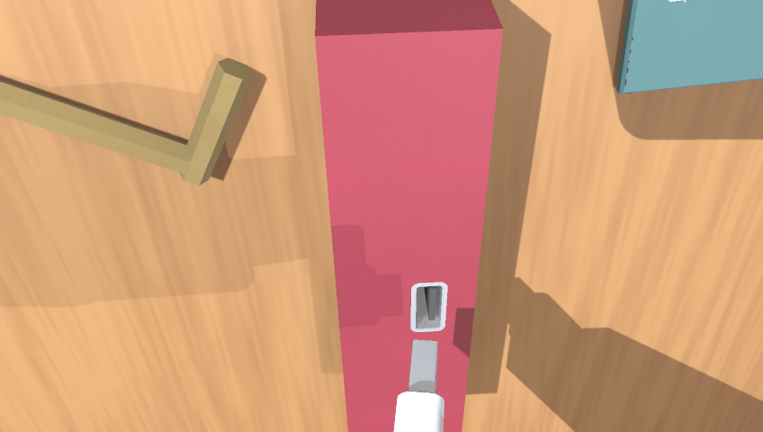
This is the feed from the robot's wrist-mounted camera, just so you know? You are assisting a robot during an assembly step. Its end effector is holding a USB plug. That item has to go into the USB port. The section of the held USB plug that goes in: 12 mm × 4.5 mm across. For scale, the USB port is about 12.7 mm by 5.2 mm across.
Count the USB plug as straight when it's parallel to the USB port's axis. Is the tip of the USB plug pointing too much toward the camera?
Yes
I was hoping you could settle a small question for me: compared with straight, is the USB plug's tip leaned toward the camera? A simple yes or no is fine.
Yes
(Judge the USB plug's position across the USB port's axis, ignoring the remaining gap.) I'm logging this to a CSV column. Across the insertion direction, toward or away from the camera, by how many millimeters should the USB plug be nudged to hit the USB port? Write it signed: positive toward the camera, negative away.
-2.9
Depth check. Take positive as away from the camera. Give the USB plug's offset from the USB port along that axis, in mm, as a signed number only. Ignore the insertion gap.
-2.9
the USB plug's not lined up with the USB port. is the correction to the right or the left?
to the right
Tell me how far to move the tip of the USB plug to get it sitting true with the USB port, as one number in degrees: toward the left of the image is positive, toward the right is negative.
10°
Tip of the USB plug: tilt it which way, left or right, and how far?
10° to the left
